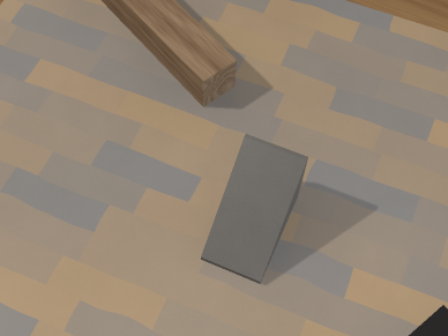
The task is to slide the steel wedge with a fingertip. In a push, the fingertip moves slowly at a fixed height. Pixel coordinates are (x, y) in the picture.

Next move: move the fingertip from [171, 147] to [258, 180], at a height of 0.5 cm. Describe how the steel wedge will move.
It slides, and turns clockwise by about 30° (seen from above).
